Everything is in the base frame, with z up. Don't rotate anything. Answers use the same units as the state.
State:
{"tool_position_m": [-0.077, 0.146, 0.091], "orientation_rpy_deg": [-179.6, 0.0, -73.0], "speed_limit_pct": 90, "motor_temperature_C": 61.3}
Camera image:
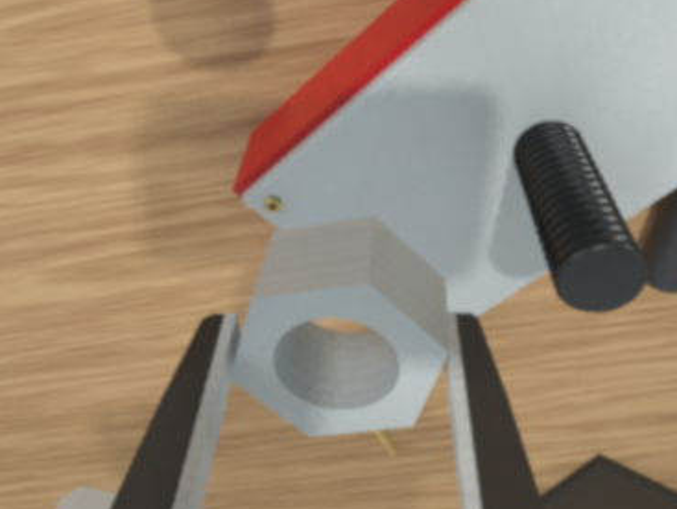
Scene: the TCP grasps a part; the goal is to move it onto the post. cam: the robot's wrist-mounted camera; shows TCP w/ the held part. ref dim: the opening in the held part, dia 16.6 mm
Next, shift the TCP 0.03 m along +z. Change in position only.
[0.000, 0.000, 0.030]

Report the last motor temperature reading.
61.3 C

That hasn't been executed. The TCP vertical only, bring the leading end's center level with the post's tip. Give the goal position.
[-0.077, 0.146, 0.079]
